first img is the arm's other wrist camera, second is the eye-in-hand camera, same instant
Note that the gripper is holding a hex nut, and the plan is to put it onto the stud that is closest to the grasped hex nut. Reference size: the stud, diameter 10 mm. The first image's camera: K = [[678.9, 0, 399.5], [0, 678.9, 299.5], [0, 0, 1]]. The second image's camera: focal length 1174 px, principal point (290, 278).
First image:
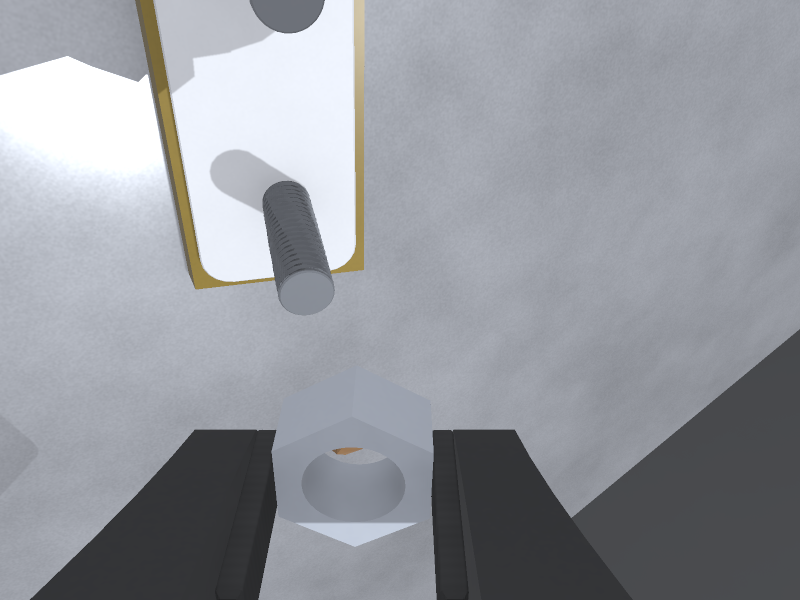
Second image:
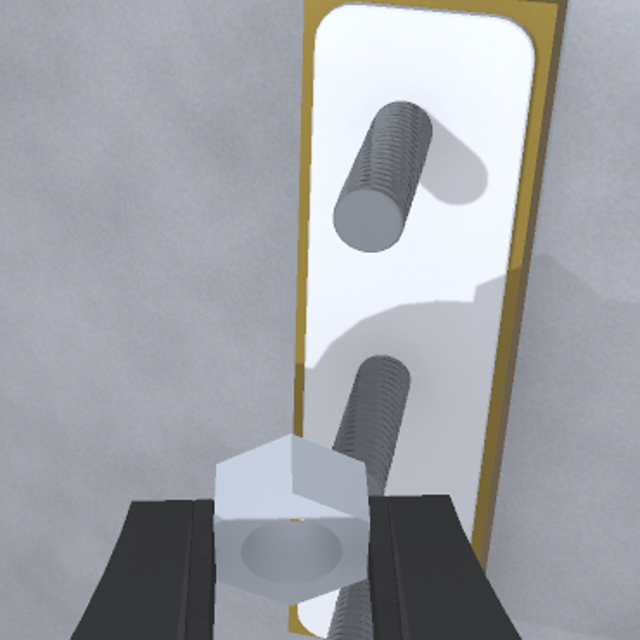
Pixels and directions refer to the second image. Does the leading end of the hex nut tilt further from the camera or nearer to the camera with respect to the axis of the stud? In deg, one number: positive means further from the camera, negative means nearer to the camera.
-4
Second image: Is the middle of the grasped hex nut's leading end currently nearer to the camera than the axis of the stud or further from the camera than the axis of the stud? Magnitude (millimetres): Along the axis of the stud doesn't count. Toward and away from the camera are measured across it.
11.8 mm further
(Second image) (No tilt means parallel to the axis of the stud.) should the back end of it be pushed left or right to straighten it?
left
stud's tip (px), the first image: (307, 294)
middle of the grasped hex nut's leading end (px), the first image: (357, 429)
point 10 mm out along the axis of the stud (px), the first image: (315, 332)
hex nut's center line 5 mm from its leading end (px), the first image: (355, 461)
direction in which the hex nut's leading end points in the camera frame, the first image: [0.00, -0.51, 0.86]
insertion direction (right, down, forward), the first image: [-0.24, -0.61, 0.76]
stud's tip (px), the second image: (367, 222)
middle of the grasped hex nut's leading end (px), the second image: (290, 490)
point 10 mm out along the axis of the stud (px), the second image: (353, 258)
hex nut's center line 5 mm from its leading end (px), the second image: (291, 525)
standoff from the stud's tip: 41.5 mm
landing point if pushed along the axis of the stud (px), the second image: (358, 297)
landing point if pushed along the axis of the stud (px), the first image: (307, 234)
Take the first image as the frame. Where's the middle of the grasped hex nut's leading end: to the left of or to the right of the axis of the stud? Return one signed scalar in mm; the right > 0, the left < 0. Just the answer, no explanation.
2.4
